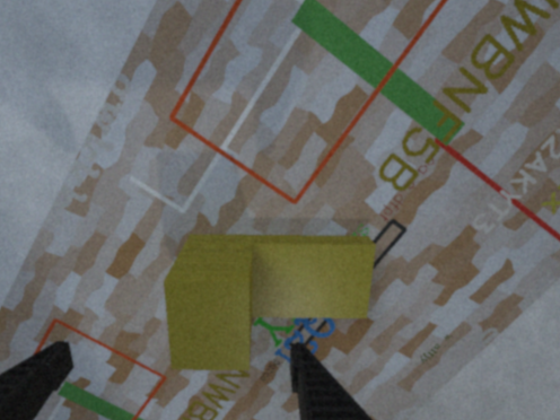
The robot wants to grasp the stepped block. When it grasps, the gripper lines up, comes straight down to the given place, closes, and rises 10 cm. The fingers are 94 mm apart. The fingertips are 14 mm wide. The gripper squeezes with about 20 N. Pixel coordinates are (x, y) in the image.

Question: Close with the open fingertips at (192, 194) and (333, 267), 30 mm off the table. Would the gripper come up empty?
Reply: Yes
